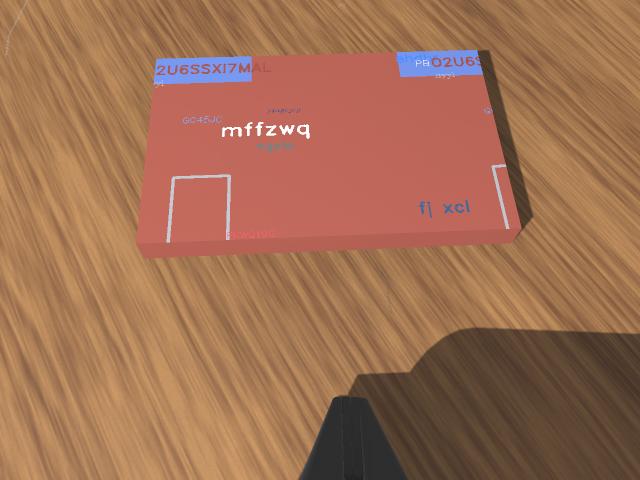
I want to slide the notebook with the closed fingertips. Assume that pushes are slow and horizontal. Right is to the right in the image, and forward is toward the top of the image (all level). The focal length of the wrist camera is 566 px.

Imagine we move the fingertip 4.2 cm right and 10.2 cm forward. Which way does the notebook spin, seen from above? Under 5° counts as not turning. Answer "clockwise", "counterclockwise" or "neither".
counterclockwise
